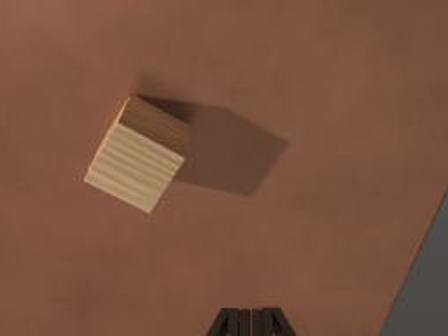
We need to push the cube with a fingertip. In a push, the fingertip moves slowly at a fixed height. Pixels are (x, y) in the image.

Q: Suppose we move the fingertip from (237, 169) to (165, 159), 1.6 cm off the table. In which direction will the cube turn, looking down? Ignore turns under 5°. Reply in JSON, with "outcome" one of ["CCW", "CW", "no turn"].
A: {"outcome": "no turn"}
